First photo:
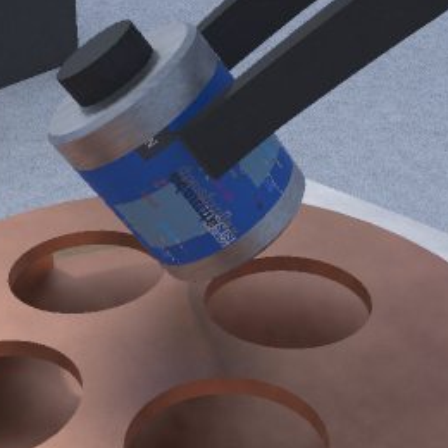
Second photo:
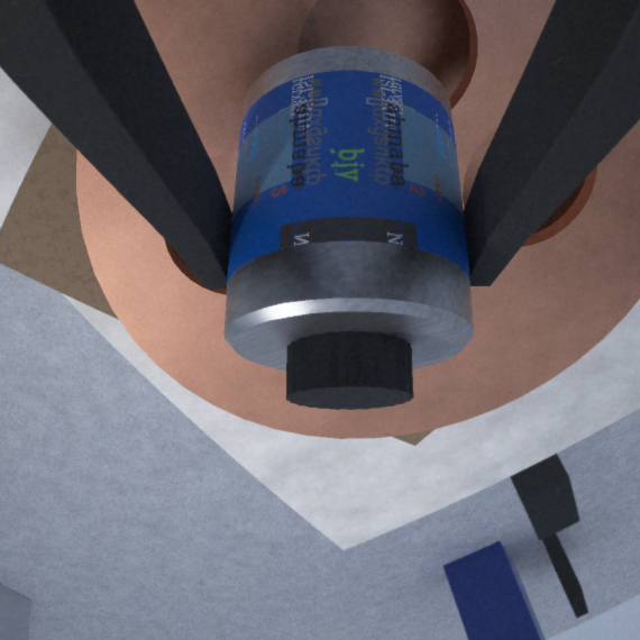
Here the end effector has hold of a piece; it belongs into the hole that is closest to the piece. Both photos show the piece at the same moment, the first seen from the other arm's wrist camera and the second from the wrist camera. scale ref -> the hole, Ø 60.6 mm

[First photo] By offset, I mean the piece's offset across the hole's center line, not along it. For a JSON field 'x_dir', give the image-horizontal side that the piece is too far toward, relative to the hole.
left

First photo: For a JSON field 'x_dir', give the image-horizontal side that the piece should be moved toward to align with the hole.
right

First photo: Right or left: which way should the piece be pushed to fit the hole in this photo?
It should be pushed to the right.

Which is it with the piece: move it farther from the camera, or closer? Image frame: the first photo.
Move it closer to the camera, 12.2 mm.

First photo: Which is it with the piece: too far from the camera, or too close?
Too far from the camera, 12.2 mm.

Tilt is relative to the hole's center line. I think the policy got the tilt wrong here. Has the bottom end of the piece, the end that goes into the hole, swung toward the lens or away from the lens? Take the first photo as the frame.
away

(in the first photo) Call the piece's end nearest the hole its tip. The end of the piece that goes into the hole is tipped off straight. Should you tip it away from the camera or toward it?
toward

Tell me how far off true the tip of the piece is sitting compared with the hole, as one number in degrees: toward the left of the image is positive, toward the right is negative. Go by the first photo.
-33.6°

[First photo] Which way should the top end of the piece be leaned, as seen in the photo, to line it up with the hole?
Right

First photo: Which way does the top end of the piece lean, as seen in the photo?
Left
